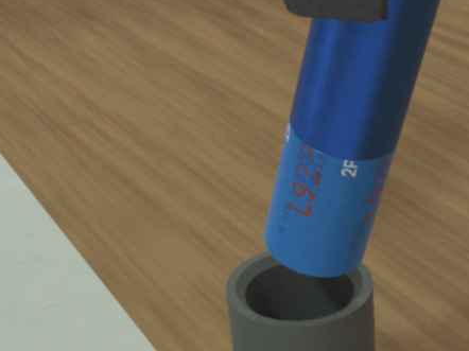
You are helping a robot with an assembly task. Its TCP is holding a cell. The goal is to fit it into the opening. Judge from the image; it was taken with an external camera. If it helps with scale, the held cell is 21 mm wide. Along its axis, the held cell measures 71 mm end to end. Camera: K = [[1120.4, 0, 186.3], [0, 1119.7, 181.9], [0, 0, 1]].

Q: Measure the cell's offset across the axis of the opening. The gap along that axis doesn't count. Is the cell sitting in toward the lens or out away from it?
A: in

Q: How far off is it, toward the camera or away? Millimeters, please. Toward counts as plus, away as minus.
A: +3.1 mm

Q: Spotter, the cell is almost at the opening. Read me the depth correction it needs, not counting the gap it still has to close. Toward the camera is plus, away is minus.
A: -3.1 mm

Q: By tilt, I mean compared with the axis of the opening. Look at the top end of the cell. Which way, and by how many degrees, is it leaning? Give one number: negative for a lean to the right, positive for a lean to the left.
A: -14°

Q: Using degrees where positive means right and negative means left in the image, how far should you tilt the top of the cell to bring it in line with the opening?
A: -14°

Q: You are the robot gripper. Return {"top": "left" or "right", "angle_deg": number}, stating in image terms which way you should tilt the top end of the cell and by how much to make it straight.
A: {"top": "left", "angle_deg": 14}

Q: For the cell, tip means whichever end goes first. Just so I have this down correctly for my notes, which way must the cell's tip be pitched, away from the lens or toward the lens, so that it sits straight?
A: Toward

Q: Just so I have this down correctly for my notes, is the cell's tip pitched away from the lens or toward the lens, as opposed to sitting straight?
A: Away

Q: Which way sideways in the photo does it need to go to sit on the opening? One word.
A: left

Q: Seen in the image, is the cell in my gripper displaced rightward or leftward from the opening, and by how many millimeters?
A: Rightward, 3.7 mm
